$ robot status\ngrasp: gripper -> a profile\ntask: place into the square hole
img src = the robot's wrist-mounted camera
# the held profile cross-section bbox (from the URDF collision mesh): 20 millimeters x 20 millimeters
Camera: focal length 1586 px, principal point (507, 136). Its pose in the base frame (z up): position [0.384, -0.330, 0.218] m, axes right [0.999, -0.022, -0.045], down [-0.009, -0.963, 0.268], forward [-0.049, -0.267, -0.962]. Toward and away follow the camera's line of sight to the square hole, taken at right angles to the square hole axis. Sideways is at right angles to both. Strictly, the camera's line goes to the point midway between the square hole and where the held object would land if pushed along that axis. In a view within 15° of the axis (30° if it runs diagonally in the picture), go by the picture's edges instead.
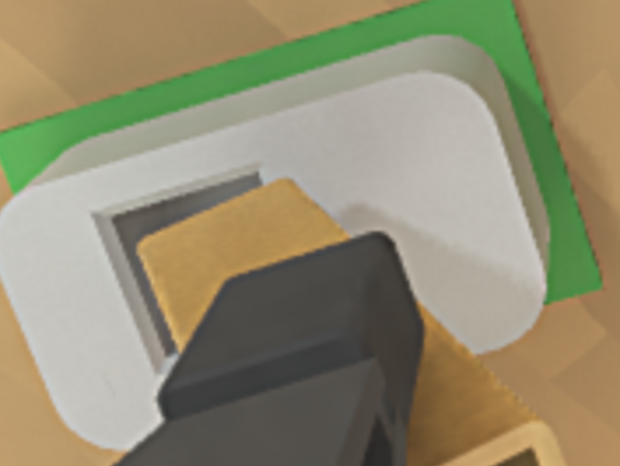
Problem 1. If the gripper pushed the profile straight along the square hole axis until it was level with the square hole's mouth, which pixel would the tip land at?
(271, 238)
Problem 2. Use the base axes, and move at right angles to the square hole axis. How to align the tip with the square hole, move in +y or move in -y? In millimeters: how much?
-y, 4.4 mm
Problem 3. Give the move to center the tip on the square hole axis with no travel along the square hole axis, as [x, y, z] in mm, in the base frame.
[-8.4, -4.4, 0.0]
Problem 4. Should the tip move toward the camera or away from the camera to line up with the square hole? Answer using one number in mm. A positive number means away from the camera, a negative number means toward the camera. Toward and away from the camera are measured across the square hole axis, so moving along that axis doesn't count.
8.3
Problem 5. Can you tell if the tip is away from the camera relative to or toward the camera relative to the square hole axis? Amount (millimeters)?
Toward, 8.3 mm
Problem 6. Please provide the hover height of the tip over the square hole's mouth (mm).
15.8 mm
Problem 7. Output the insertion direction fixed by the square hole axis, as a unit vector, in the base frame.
[0.00, 0.00, -1.00]
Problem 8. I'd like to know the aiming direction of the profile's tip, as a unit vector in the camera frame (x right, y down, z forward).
[-0.31, -0.15, 0.94]
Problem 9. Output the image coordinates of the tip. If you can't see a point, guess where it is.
(246, 282)
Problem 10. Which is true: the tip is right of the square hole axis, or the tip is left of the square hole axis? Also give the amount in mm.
Right, 4.7 mm
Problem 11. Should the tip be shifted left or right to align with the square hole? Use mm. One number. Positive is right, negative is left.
-4.7
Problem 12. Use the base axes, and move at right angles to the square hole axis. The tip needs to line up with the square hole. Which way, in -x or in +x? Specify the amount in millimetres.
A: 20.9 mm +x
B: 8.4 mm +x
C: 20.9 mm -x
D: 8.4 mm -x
D
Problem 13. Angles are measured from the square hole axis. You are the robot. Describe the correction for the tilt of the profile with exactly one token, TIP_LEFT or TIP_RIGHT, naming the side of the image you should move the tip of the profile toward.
TIP_RIGHT
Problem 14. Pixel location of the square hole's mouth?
(208, 270)
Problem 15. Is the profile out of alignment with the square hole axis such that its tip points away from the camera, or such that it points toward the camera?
Away
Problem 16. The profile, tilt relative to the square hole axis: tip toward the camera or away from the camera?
Away
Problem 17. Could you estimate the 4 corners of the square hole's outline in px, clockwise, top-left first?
(106, 220), (255, 175), (310, 320), (163, 362)
